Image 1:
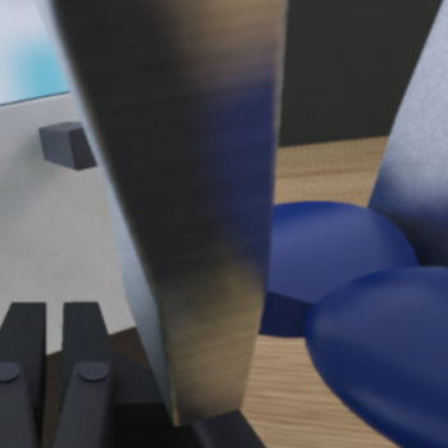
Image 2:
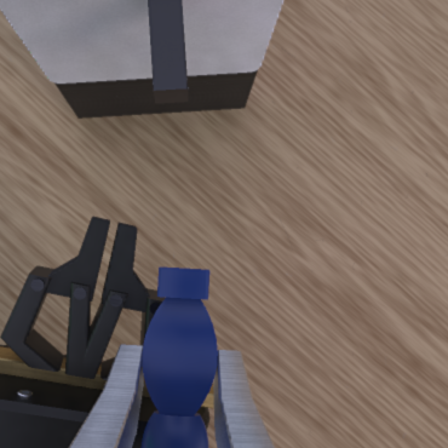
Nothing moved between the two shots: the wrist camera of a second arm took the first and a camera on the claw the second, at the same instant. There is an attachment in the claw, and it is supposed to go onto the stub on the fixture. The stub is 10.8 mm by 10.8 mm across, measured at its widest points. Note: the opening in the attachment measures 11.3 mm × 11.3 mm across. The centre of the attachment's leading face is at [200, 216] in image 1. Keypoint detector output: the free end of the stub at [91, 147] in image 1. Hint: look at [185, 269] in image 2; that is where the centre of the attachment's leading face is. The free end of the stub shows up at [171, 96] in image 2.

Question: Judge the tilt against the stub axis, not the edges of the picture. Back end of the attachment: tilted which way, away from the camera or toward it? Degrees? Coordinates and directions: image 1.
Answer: Toward the camera, 6°

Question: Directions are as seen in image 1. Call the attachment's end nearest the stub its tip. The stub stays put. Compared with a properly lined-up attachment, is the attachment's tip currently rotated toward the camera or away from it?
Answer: The tip is rotated 6° away from the camera.

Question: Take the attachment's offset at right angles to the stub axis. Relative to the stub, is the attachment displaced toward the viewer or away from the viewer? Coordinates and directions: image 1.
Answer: Away from the viewer

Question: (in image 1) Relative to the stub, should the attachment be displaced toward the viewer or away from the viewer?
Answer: Toward the viewer

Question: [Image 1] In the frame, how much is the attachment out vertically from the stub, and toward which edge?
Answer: 8.2 mm, toward the bottom edge

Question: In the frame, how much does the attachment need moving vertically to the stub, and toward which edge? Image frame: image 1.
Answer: 8.2 mm, toward the top edge

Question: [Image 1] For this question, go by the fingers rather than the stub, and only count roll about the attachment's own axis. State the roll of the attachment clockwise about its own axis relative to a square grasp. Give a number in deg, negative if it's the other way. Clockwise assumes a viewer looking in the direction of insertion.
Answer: -2

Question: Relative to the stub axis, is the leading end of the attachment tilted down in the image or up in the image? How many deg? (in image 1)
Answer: 3° up
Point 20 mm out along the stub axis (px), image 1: [117, 151]
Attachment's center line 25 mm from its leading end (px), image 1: [266, 250]
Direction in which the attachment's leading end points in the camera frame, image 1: [-0.20, -0.08, 0.98]
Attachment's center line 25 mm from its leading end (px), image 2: [181, 344]
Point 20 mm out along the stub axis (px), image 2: [175, 158]
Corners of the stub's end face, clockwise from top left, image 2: [153, 90], [188, 88], [188, 101], [155, 103]
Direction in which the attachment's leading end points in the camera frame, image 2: [0.06, -1.00, 0.06]
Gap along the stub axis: 5.51 cm
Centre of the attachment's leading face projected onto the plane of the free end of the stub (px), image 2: [174, 107]
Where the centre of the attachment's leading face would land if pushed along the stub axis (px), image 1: [101, 182]

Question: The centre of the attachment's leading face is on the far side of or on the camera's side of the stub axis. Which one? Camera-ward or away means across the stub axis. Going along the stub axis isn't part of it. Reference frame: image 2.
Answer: Far side

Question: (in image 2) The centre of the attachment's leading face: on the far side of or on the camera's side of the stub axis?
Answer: Far side
